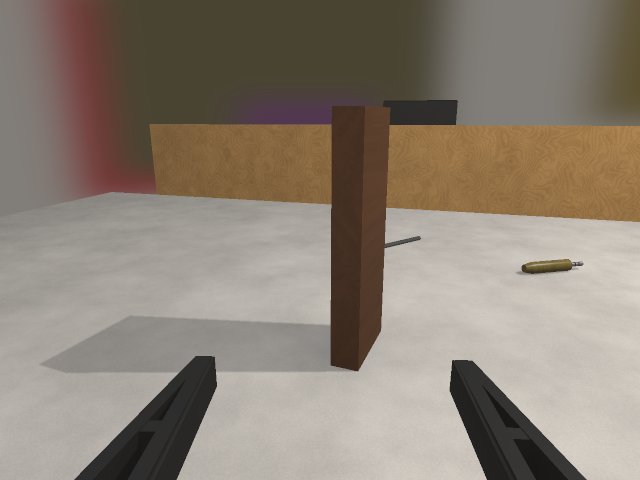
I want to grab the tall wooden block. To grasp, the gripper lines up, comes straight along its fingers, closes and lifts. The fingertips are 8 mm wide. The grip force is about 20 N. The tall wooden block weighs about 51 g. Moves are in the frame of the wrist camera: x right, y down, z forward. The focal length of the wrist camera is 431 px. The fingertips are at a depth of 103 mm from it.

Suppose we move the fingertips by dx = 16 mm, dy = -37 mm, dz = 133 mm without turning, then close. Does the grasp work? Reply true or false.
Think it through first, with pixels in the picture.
Open fingertips: [303, 230] and [406, 230]
Their height above the table: 62 mm
Way in: clear.
The fingers overlap it by 40 mm from their tips.
Width at the pads: 23 mm
Once gripped, the pads press on it head-on.
Weight: about 51 g
Center of mass: [360, 236]
The pads can hold that.
Answer: true

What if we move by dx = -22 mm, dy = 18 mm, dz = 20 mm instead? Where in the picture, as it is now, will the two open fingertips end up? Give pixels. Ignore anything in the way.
[155, 413] and [350, 417]

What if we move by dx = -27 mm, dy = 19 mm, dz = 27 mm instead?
[150, 407] and [334, 411]

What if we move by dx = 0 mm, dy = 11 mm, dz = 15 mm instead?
[229, 395] and [433, 399]

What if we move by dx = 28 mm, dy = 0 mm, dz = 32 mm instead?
[328, 340] and [508, 343]
